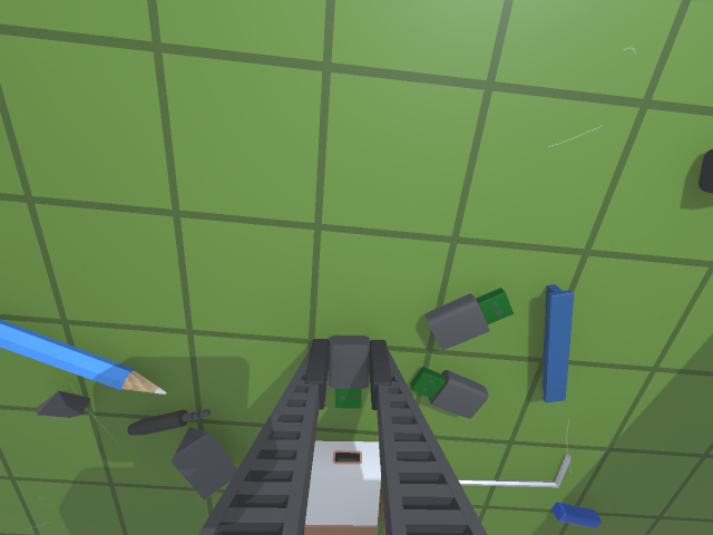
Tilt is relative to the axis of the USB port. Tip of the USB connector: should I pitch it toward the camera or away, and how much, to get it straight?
Away, 7°

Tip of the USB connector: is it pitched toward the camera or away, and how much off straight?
Toward, 7°

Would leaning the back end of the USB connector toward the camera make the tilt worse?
No
